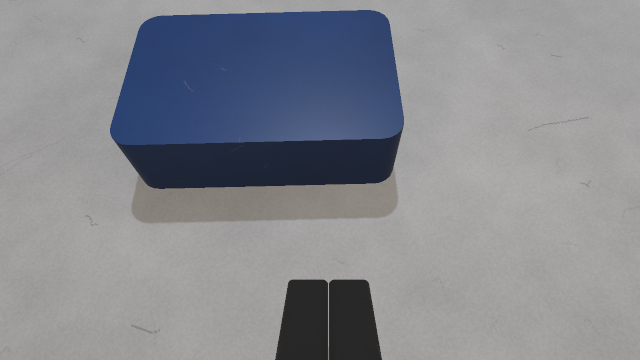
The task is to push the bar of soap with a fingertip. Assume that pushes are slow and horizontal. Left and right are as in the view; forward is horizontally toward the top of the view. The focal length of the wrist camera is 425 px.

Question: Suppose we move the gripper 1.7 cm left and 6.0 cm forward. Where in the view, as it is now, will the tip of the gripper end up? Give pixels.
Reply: (271, 121)

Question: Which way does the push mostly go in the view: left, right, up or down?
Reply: up

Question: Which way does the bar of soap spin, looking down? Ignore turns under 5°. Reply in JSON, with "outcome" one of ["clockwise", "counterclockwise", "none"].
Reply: {"outcome": "none"}

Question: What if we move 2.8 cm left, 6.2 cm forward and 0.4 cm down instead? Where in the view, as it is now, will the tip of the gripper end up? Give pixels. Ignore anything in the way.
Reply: (239, 125)

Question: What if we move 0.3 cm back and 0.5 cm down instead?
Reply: (328, 332)
